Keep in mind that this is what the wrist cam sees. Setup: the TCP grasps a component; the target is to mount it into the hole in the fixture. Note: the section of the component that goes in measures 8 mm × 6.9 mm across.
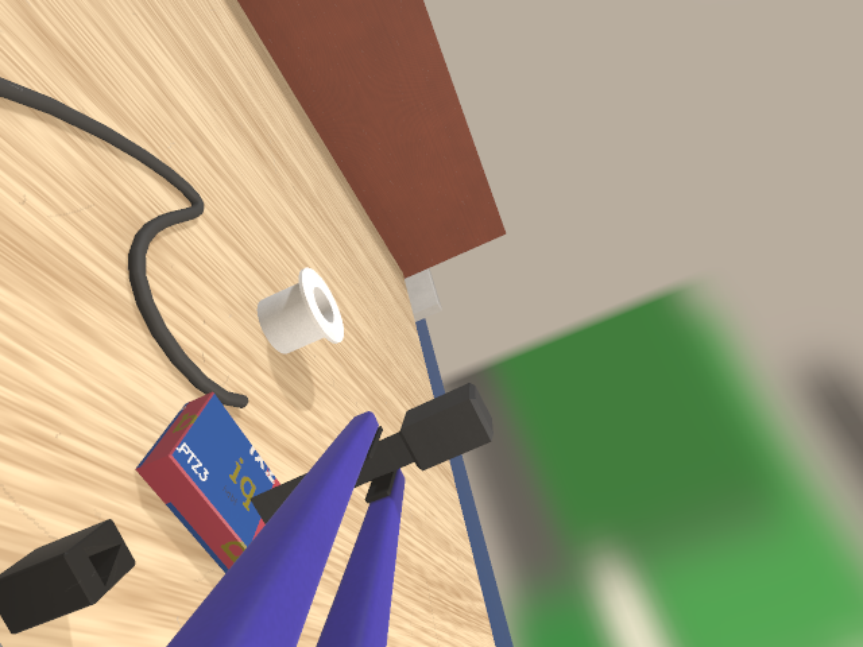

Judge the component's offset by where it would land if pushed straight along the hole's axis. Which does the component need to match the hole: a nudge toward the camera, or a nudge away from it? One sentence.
It needs a nudge toward the camera.

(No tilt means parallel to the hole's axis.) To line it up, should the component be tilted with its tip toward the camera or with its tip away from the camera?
Tilt it 2° with its tip toward the camera.

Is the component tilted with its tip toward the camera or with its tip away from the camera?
It's tilted 2° with its tip away from the camera.

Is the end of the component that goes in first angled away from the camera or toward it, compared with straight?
away

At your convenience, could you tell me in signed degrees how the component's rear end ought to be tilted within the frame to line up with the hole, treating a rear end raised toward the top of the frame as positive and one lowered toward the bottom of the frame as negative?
-2°

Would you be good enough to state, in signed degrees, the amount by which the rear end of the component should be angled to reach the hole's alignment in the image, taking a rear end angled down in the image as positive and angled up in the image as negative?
+2°
